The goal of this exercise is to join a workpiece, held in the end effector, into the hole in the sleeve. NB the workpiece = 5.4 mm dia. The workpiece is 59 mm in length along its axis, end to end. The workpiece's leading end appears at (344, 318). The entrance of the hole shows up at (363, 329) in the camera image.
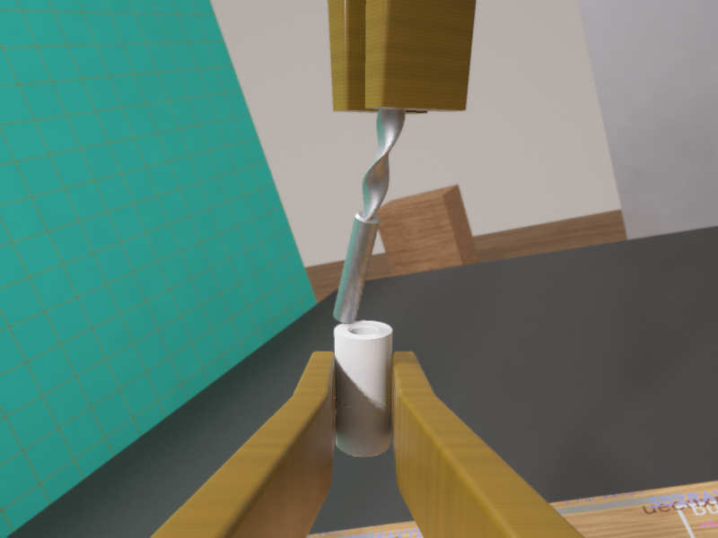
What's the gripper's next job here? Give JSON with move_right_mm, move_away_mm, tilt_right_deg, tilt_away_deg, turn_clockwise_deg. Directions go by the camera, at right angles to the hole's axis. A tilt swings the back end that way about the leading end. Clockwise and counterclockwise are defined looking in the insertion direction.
{"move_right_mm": 4.4, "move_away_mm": -5.7, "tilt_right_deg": -12, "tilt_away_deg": 17, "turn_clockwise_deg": 0}
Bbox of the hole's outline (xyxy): [350, 325, 376, 334]
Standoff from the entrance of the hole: 1 mm
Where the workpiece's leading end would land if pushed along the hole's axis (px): (344, 321)
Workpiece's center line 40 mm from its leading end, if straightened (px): (343, 141)
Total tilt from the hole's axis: 20°
